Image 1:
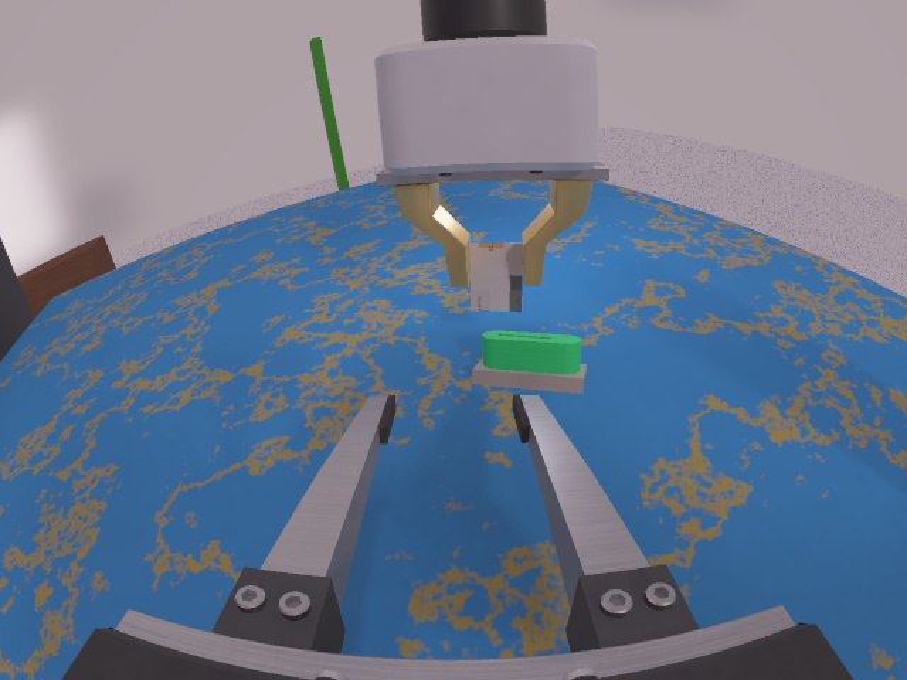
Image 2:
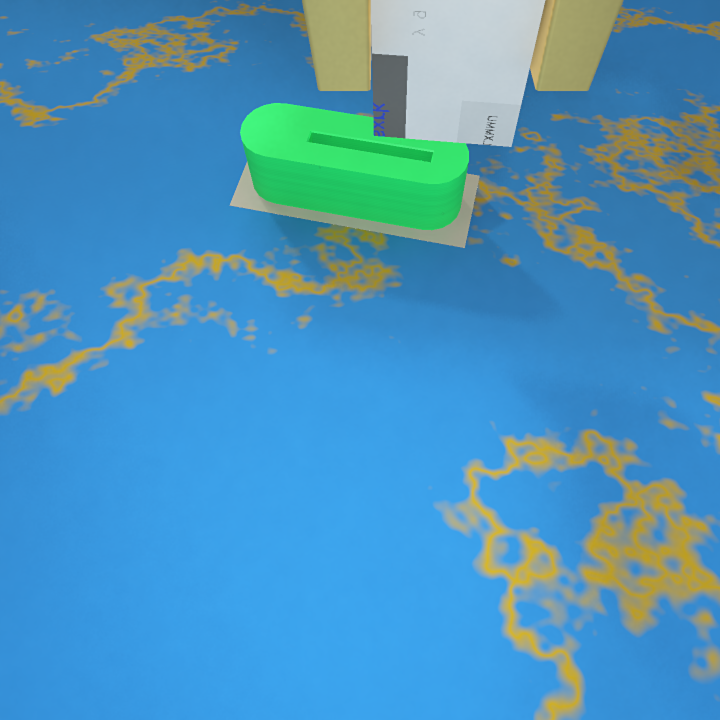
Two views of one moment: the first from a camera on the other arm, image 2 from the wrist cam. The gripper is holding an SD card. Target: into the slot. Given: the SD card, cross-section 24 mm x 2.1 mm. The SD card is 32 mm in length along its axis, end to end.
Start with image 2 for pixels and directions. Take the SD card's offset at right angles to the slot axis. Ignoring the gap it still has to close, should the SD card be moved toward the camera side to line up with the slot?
No

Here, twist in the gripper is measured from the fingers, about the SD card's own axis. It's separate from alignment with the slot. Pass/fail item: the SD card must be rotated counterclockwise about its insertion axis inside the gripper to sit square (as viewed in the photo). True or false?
True

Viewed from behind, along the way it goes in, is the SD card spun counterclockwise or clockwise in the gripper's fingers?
clockwise

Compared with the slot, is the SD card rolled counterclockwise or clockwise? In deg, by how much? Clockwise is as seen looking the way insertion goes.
counterclockwise, 5 degrees

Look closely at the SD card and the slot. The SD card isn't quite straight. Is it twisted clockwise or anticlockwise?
anticlockwise

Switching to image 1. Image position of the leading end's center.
(496, 310)

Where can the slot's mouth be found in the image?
(524, 336)

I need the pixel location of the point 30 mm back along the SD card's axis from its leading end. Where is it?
(496, 246)

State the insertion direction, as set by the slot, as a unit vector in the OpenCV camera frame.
[0.03, 0.96, 0.28]

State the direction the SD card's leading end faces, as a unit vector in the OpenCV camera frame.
[0.02, 0.96, 0.29]

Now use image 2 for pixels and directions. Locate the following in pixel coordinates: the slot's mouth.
(370, 146)

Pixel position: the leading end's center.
(442, 137)

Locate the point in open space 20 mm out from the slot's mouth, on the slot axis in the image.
(368, 60)

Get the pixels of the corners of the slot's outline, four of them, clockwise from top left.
(311, 131), (433, 151), (430, 161), (308, 140)

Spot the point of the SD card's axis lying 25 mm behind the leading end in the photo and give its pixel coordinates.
(455, 6)

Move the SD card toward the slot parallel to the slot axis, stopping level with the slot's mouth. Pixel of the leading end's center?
(437, 176)

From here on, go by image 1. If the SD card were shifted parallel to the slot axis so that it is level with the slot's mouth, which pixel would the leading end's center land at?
(496, 331)

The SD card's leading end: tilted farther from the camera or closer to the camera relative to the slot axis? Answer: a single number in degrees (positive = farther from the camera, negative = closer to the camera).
1
